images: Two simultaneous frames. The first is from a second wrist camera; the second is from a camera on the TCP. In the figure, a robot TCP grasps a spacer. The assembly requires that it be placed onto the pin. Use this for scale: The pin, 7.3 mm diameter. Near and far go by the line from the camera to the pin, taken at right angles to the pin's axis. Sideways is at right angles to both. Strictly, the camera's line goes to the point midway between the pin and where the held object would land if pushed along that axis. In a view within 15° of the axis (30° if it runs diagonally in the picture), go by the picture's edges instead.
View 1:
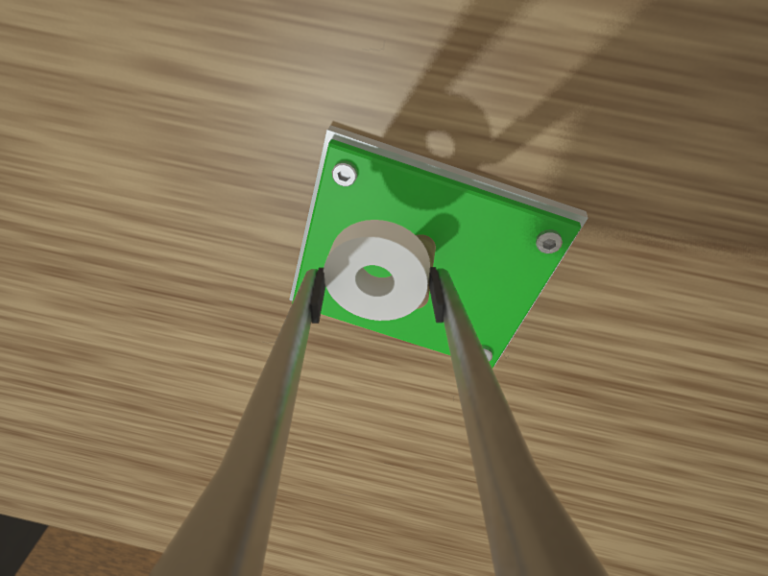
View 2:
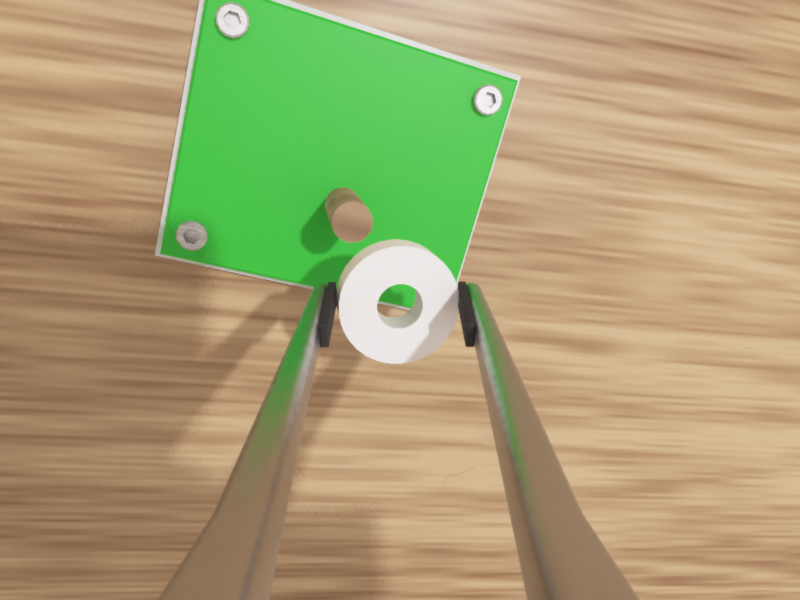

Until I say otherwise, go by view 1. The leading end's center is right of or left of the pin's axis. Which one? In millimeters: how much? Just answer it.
8 mm left
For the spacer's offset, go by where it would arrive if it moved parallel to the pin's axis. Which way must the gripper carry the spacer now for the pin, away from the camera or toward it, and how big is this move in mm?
Away from the camera, 11 mm.
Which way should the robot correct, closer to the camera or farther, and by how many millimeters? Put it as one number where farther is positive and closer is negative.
+11 mm
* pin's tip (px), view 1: (412, 296)
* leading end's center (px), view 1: (380, 262)
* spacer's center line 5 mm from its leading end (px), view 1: (375, 277)
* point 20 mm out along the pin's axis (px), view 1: (400, 361)
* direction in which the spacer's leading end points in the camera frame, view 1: [0.16, -0.62, 0.77]
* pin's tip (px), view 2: (352, 222)
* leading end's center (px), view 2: (393, 296)
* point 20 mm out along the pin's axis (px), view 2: (366, 247)
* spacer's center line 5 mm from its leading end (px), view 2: (398, 304)
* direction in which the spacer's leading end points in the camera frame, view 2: [-0.17, -0.28, 0.95]
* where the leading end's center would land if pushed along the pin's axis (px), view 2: (389, 287)
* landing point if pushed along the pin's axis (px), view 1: (384, 247)
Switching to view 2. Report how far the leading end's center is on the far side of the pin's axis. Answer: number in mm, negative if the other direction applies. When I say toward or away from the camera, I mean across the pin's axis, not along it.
14
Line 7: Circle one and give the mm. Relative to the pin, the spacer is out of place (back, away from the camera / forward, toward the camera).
Back, away from the camera, 14 mm
